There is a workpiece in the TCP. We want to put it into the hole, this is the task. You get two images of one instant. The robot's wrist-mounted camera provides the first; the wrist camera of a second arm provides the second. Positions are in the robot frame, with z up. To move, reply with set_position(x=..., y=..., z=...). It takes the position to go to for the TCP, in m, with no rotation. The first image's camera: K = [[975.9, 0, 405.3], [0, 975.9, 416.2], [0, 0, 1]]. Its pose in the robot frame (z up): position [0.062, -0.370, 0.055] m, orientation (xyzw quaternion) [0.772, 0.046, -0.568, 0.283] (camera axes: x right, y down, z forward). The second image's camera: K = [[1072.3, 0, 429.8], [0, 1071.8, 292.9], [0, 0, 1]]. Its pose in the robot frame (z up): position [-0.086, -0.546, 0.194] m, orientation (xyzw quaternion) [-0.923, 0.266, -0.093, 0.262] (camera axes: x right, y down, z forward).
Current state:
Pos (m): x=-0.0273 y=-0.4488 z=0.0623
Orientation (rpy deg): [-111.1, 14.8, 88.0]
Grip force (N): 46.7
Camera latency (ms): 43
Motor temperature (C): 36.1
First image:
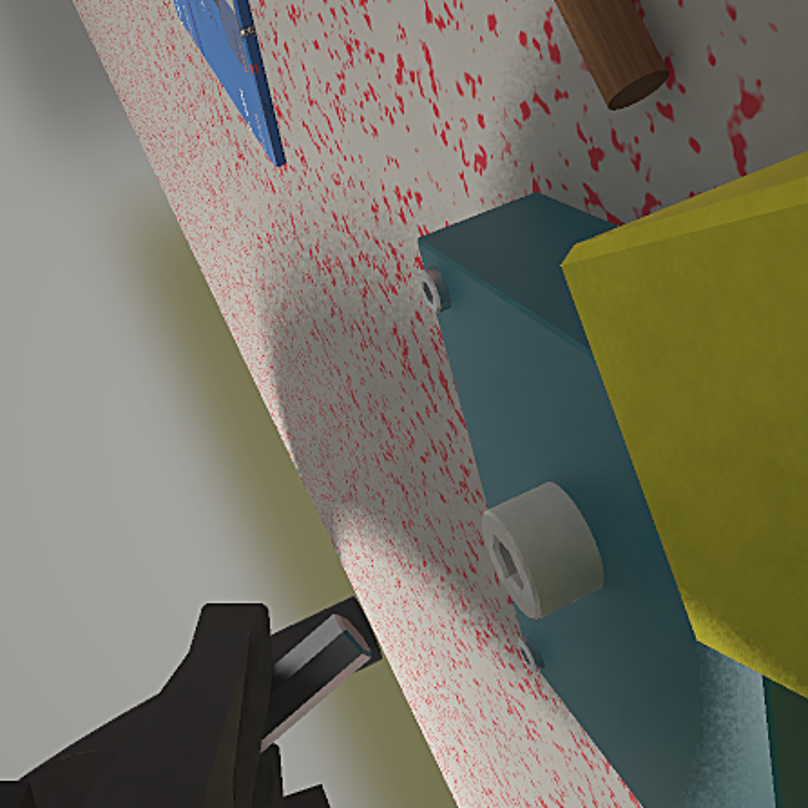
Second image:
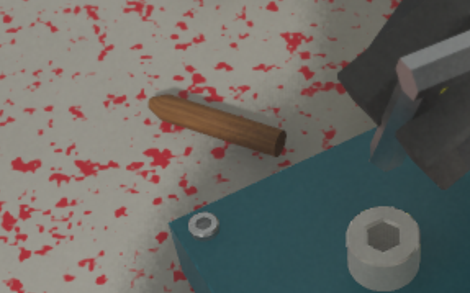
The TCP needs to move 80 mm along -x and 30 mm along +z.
set_position(x=-0.1073, y=-0.4488, z=0.0923)
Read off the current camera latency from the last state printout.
43 ms
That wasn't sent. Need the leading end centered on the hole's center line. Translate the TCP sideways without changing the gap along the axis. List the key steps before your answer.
Now at x=-0.0273 y=-0.4488 z=0.0623
Move by x=-0.0019 y=-0.0023 z=0.0000
x: -0.0273 - 0.0019 = -0.0292
y: -0.4488 - 0.0023 = -0.4511
z: 0.0623 + 0.0000 = 0.0623
=> set_position(x=-0.0292, y=-0.4511, z=0.0623)
